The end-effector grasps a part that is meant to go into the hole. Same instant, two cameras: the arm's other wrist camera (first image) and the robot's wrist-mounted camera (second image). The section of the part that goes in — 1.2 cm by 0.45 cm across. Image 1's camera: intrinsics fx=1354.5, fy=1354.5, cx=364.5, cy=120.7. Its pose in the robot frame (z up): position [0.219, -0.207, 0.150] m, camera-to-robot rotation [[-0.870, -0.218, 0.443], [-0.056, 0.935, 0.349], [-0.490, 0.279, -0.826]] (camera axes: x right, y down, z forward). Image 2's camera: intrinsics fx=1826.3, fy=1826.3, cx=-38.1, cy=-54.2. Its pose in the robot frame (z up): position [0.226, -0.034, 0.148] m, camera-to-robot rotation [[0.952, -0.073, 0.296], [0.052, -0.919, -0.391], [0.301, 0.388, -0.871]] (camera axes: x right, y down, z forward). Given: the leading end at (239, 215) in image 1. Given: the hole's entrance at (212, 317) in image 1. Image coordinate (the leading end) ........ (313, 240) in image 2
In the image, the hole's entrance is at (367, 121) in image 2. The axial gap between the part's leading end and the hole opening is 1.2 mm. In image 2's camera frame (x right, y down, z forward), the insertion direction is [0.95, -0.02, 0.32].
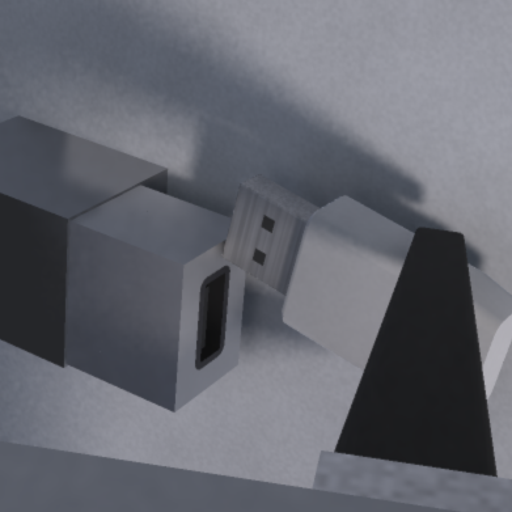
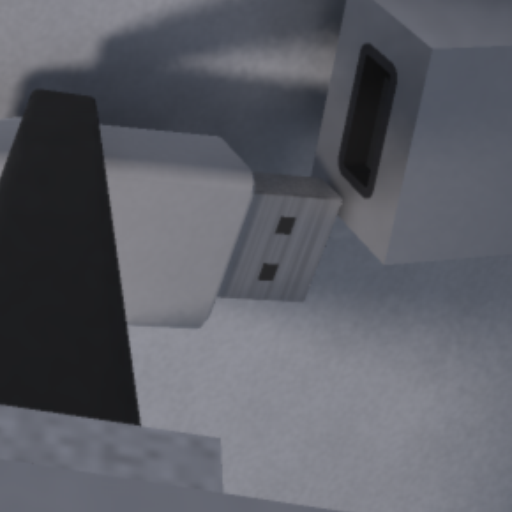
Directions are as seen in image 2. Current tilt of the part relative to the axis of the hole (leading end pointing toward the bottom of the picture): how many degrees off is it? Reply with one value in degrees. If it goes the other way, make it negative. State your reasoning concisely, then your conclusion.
Leading end at (313, 240)
20 mm back along its center line: (140, 227)
If it were straight, that would be at (129, 255)
The difference has a component of 27.4 px toward the top of the picture
At about 10.55 px/mm, that's 27.4 / 10.55 = 2.6 mm
Its tail end leans asin(2.6 / 20) = 7° that way, so its leading end points toward the bottom of the picture
So: +7

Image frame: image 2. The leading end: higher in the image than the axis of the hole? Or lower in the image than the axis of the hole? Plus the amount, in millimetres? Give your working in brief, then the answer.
Leading end at (313, 240), hole at (367, 121)
Gap along the axis ≈ 1.2 mm
Pushed straight in, it lands at (324, 239)
Its miss has a component of 115.3 px toward the bottom of the picture
Scale that way ≈ 10.31 px/mm
Offset = 115.3 / 10.31 = 11.2 mm
So: 11.2 mm lower

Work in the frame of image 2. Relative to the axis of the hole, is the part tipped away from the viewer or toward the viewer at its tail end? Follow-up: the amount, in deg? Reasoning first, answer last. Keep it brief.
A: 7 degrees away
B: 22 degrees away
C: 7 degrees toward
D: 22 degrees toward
If it were straight, the part would be seen about 61° from end-on
It's seen about 54° from end-on
Its tail end leans 61 - 54 = 7° toward the viewer, so its leading end points away from the viewer
So: C

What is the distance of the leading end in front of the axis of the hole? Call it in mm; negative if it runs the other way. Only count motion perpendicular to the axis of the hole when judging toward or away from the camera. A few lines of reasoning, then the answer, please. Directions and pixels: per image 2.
Image 2: leading end at (313, 240), hole at (367, 121)
Image 1: leading end at (239, 215), hole at (212, 317)
Let g be the gap along the axis, d the offset away from image 2's camera, and s the offset downward in image 2
s ≈ 11.2 mm
In image 2 it looks 6.2 mm out along the axis: 0.86 g + 0.51 d - 0.02 s = 6.2
In image 1 it looks -13.9 mm across the axis (down is positive): -0.92 d - 0.39 s = -13.9
Solving: g = 1.3 mm, d = 10.4 mm
So: -10.4
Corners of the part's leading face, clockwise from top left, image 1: (239, 182), (259, 172), (240, 245), (220, 257)
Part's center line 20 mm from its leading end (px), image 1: (361, 286)
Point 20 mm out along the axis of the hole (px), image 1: (337, 368)
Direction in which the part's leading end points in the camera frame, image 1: [-0.82, -0.43, 0.38]
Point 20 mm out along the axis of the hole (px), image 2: (176, 132)
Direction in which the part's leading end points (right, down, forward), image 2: [0.91, 0.13, 0.41]
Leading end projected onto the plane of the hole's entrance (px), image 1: (232, 212)

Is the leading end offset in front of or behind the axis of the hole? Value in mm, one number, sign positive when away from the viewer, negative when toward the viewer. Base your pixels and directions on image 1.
-5.7

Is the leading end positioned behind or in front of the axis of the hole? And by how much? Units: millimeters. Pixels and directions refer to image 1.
5.7 mm in front
